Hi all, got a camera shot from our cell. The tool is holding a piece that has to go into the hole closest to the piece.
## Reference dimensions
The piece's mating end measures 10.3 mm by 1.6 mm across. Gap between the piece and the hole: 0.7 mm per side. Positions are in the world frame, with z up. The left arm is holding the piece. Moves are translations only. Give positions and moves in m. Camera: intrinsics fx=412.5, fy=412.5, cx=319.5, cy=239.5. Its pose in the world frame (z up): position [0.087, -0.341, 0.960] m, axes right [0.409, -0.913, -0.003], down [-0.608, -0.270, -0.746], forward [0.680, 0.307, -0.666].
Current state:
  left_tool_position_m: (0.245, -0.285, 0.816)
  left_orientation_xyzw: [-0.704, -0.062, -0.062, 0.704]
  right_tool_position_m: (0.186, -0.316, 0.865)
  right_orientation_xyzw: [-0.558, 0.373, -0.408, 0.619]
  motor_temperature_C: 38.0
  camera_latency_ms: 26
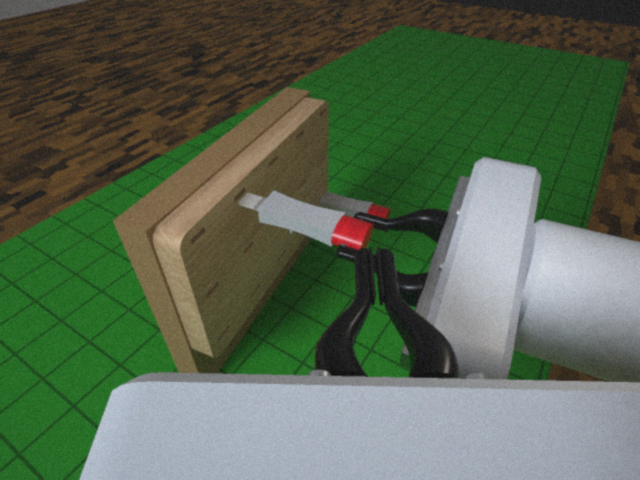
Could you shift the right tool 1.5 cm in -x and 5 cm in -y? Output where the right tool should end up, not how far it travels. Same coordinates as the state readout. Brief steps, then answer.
Now at (0.186, -0.316, 0.865)
Move by (-0.015, -0.050, 0.000)
x: 0.186 - 0.015 = 0.171
y: -0.316 - 0.050 = -0.366
z: 0.865 + 0.000 = 0.865
Final answer: (0.171, -0.366, 0.865)

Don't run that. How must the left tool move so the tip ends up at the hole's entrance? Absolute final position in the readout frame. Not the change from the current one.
(0.245, -0.283, 0.818)
